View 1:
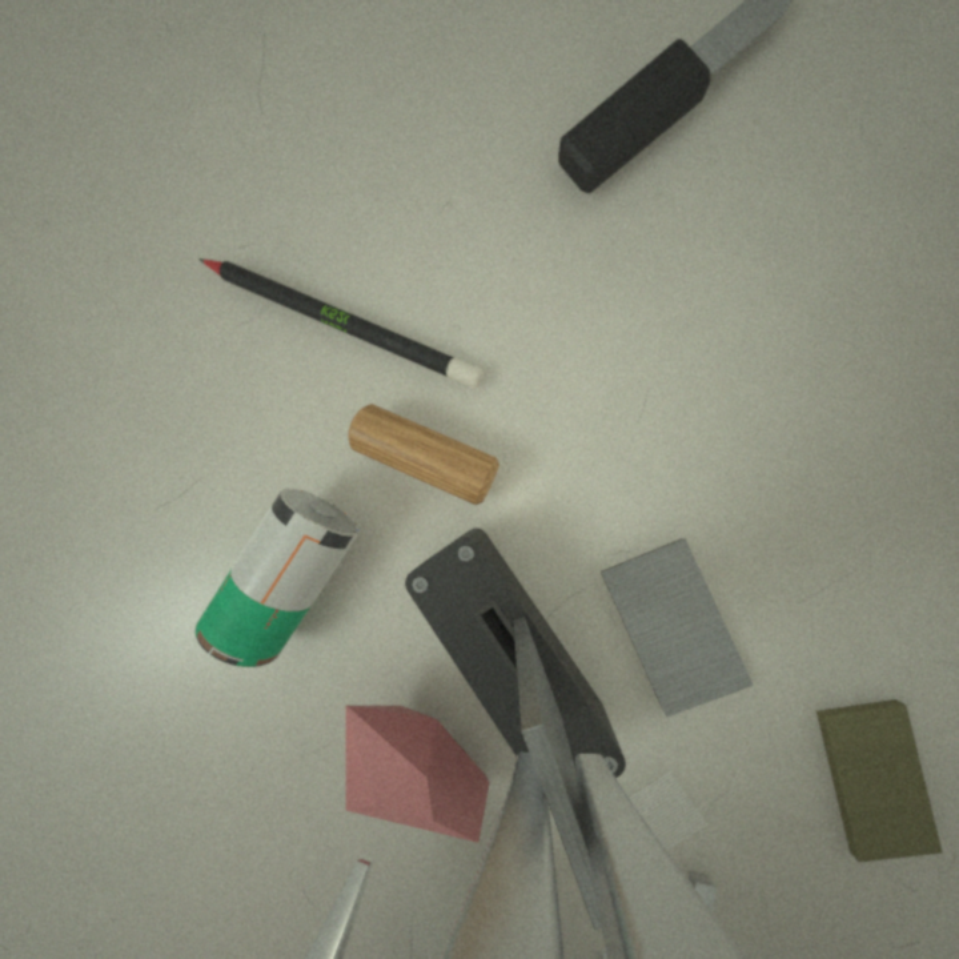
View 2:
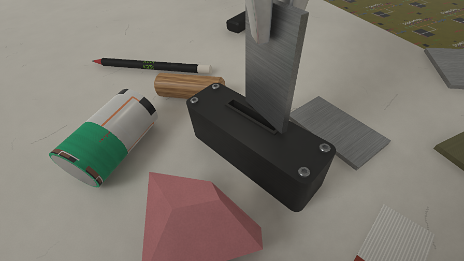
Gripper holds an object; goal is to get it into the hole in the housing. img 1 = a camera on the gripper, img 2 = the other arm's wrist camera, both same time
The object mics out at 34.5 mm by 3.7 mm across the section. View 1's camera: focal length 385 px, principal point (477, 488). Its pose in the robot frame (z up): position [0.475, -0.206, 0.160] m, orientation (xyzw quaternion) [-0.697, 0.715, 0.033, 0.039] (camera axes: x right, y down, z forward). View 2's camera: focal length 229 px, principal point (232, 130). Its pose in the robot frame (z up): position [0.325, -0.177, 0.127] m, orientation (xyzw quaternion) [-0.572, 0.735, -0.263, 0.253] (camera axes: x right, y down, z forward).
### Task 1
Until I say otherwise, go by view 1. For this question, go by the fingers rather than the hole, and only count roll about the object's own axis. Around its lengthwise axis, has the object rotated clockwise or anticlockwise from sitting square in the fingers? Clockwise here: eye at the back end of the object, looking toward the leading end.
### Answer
anticlockwise
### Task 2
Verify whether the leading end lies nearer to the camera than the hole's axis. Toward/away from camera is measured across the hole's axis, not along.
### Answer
no
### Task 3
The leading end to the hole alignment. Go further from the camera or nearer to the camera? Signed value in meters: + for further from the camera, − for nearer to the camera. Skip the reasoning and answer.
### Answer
-0.0037
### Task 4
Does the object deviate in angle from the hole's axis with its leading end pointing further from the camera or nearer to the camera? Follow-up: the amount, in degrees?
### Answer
further, 1 deg
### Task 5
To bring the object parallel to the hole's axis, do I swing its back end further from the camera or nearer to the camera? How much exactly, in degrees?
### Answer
further, 1 deg
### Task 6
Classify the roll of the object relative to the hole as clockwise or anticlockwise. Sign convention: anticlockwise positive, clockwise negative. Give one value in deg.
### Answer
-14
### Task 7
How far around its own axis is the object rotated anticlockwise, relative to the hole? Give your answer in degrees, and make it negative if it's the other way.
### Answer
-14
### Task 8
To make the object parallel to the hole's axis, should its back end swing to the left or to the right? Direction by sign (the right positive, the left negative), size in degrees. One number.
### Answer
-2
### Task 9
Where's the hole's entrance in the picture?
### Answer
(517, 657)
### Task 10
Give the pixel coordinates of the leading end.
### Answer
(537, 668)
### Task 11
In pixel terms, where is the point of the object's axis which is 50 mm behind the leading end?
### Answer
(559, 781)
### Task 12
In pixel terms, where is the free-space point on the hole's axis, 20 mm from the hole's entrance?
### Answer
(517, 687)
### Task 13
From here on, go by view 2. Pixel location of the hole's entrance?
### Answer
(252, 113)
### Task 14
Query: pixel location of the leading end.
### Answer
(264, 114)
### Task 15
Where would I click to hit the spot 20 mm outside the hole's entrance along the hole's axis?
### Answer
(251, 86)
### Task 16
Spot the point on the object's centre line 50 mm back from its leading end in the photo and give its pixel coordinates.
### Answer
(271, 27)
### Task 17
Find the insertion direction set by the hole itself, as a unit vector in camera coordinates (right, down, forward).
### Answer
[0.07, 0.68, 0.73]
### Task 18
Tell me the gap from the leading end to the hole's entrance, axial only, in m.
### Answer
0.0006 m
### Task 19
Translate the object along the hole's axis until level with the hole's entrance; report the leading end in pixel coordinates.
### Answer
(264, 115)
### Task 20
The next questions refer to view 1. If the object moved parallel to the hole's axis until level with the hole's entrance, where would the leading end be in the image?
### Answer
(537, 668)
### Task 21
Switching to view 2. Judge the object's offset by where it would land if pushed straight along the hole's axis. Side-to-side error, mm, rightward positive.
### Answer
7.3 mm
